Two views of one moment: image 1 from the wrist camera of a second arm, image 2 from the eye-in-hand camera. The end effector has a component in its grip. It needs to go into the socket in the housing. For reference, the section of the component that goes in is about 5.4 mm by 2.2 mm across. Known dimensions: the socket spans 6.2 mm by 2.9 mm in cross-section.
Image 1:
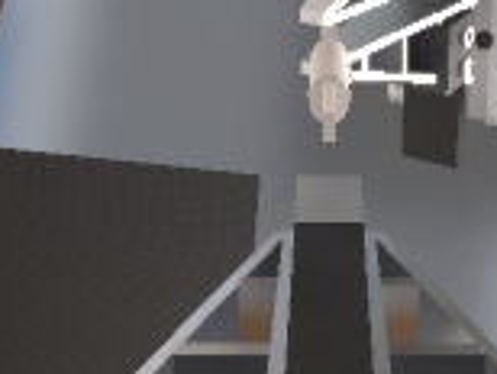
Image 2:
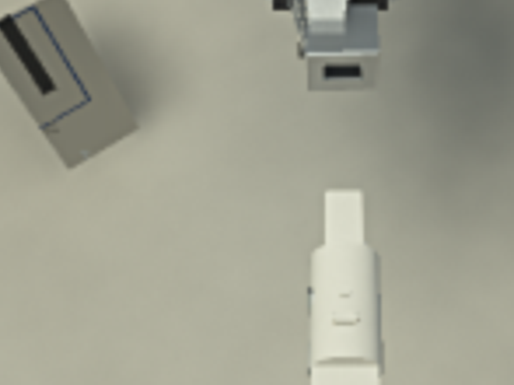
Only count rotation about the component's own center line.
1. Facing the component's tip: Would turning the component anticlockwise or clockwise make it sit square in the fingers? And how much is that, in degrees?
0°
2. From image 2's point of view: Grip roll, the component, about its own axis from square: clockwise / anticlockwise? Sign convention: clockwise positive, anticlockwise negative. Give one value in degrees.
0
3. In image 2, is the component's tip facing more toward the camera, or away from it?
Away
